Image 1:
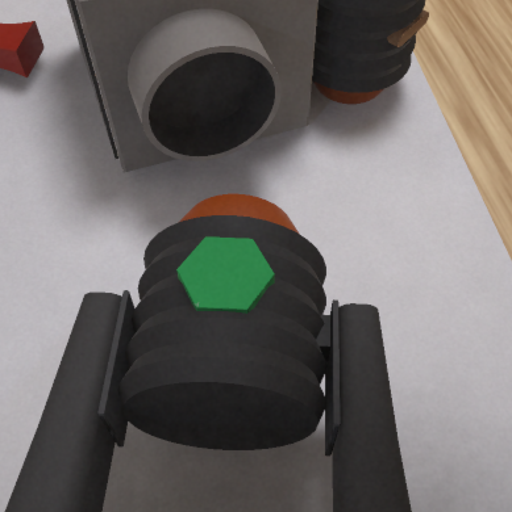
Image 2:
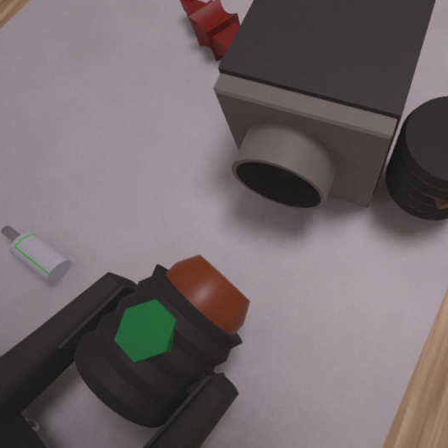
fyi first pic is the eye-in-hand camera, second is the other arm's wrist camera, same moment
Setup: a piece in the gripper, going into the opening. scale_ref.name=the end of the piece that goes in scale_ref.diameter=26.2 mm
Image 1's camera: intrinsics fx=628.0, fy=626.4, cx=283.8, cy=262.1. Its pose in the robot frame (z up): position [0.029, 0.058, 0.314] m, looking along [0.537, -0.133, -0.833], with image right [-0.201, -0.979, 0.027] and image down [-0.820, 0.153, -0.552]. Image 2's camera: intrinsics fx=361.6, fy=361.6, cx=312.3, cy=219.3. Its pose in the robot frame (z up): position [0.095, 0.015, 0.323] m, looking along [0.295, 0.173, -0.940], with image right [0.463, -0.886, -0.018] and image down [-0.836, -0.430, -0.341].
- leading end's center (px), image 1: x=239, y=228
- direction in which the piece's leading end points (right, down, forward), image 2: [0.66, -0.71, 0.25]
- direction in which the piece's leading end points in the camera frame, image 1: [0.04, -0.83, 0.56]

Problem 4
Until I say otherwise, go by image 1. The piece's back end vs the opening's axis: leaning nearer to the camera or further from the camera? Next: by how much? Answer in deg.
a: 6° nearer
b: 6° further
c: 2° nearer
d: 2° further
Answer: a
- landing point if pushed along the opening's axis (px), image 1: x=191, y=115
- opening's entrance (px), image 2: x=278, y=186
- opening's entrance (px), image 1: x=213, y=108
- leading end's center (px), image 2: x=225, y=278
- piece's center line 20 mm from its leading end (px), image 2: x=173, y=331

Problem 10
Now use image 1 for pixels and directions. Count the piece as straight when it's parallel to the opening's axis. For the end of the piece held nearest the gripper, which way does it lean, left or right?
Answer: left

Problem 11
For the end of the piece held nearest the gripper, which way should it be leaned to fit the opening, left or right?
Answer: right
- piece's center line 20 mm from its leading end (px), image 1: x=230, y=321
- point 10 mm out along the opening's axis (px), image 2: x=267, y=214
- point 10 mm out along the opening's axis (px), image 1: x=228, y=139

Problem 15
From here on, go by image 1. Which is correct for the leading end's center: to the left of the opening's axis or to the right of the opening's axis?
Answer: left

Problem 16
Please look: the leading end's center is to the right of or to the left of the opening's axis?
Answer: left
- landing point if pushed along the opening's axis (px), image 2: x=264, y=183

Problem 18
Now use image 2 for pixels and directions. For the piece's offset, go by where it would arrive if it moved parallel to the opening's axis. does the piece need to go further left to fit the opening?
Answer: no
